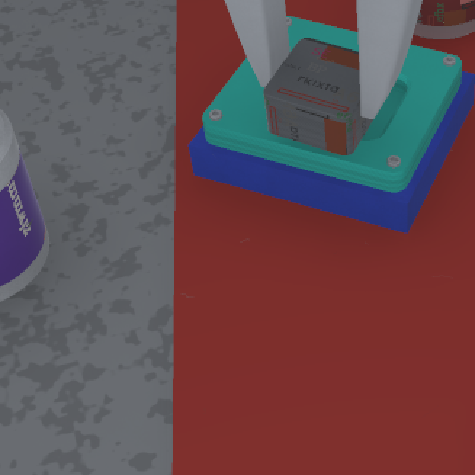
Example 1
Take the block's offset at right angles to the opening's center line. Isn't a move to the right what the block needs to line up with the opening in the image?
Yes

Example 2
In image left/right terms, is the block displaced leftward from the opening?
Yes

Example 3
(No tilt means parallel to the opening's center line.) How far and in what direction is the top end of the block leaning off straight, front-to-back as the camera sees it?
3° toward the camera

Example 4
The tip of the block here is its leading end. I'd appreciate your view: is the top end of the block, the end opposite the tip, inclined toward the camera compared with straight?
Yes

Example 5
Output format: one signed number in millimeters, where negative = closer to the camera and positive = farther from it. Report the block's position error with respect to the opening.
-17.9

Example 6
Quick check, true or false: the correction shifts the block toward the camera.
False
